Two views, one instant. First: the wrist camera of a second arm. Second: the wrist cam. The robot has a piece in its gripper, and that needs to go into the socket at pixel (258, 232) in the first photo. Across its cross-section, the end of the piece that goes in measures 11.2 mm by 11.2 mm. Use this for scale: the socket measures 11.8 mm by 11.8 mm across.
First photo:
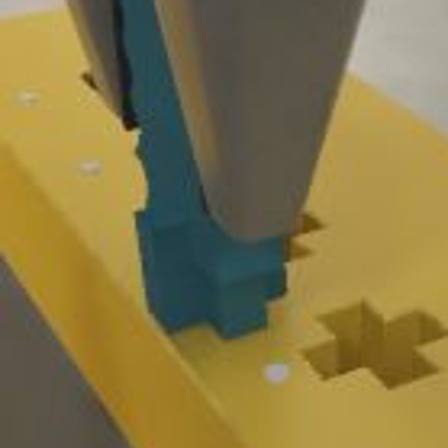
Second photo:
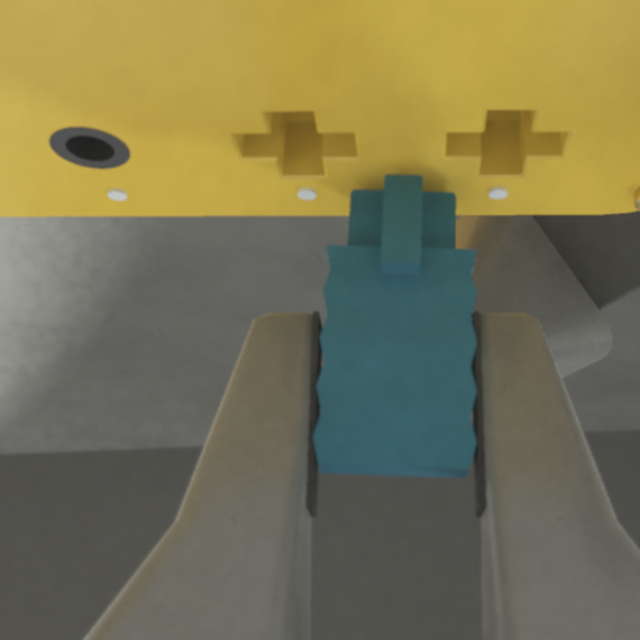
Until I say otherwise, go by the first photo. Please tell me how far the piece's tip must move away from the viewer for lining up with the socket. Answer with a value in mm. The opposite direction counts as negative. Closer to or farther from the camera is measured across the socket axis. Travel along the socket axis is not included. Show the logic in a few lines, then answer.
The first photo: leading end at [218, 305], socket at [258, 232]
The second photo: leading end at [403, 199], socket at [297, 147]
Let g be the gap along the axis, d the offset away from the first photo's camera, and s the offset to the right in the first photo
s ≈ -4.0 mm
In the first photo it looks -6.0 mm out along the axis: 0.86 g + 0.5 d + 0.01 s = -6.0
In the second photo it looks 11.7 mm across the axis (right is positive): -0.96 d + 0.27 s = 11.7
Solving: g = 0.8 mm, d = -13.3 mm
Answer: 13.3
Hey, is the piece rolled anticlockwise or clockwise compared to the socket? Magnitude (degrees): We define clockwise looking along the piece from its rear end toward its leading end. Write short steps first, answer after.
Across its leading end, its midline runs from [160, 324] to [275, 287]
Matched to the socket, that would run from [160, 325] to [274, 286]
So it's rolled about 1° clockwise
Answer: Clockwise, 1°
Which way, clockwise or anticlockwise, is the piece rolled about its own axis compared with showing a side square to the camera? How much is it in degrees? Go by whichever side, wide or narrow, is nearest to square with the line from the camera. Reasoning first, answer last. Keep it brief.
Across its leading end, its midline runs from [160, 324] to [275, 287]
Square to the camera, that would run from [155, 313] to [281, 298]
So it's rolled about 21° anticlockwise
Answer: Anticlockwise, 21°
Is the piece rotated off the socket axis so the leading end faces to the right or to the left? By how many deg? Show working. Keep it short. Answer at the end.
Leading end at [218, 305]
10 mm back along its center line: [207, 202]
If it were straight, that would be at [211, 203]
The difference has a component of 3.9 px to the left
At about 12.4 px/mm, that's 3.9 / 12.4 = 0.3 mm
Its rear end leans asin(0.3 / 10) = 2° that way, so its leading end points to the right
Answer: Right, 2°
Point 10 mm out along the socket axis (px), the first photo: [253, 137]
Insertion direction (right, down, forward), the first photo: [0.03, 0.88, 0.47]
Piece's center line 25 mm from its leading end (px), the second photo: [395, 423]
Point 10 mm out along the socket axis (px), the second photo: [292, 237]
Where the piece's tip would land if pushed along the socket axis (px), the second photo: [403, 192]
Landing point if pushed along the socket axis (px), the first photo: [219, 313]
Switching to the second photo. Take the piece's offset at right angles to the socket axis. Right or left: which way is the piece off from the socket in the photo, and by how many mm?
Right, 11.2 mm
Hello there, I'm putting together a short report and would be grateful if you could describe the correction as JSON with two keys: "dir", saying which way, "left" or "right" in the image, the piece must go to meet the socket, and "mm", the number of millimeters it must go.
{"dir": "left", "mm": 11.2}
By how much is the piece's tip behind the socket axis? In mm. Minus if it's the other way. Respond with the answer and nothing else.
8.3
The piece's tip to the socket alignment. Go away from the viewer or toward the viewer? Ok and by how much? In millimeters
Toward, 8.3 mm
